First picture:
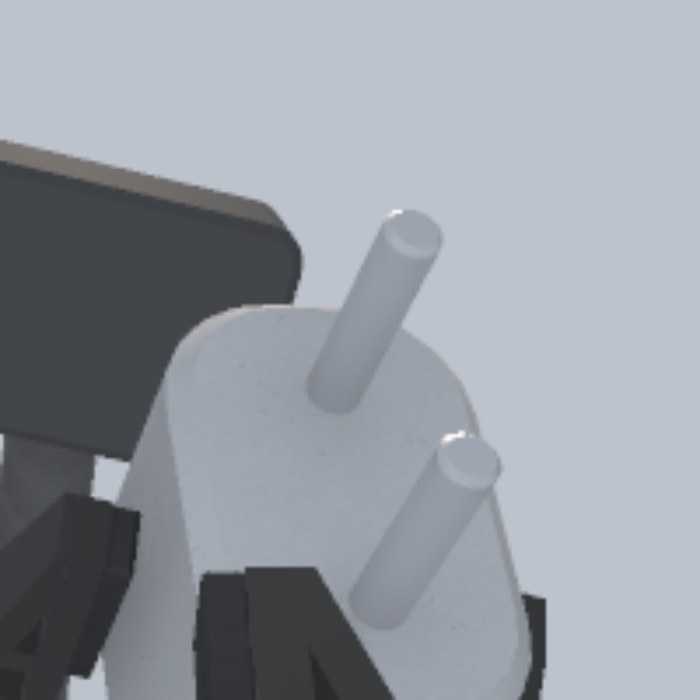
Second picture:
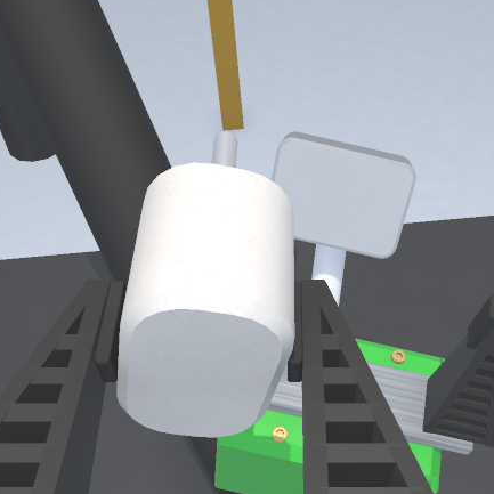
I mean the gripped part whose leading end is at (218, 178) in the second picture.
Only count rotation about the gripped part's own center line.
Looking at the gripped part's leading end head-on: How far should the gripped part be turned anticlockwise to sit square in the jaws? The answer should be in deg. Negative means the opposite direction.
-13
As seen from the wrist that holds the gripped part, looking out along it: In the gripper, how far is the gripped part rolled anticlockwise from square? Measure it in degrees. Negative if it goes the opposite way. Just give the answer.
-13
